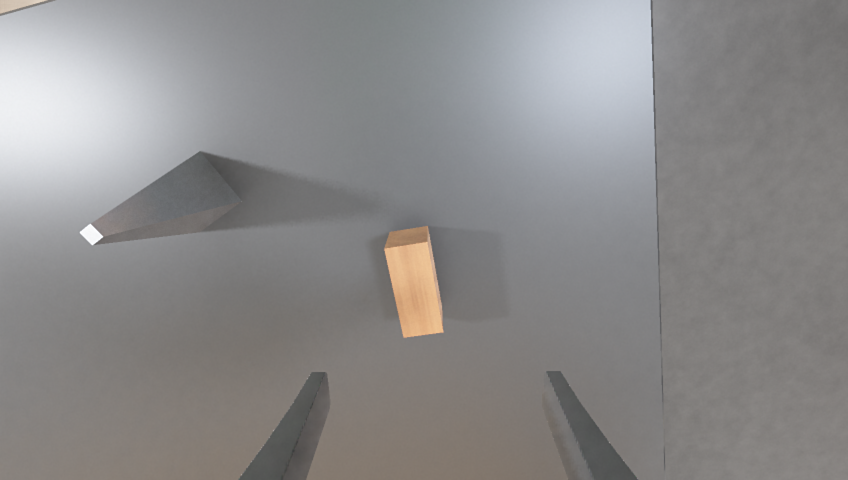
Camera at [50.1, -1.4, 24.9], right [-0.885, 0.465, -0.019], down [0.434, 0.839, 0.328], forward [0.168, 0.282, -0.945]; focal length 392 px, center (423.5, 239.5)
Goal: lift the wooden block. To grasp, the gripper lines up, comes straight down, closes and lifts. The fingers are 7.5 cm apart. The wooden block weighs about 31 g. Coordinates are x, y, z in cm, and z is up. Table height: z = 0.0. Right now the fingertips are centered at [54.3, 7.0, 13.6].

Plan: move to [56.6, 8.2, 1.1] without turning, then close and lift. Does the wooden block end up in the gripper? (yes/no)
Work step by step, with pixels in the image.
Open fingertips: [357, 286] and [468, 285]
Their height above the table: 1.1 cm
Way in: clear.
The fingers overlap it by 2.1 cm from their tips.
Width at the pads: 2.7 cm
Once gripped, the pads press on it about 5° from head-on.
Weight: about 31 g
Center of mass: [415, 280], 0.6 cm horizontally from the middle of where it's gripped
The pads can hold that.
Answer: yes
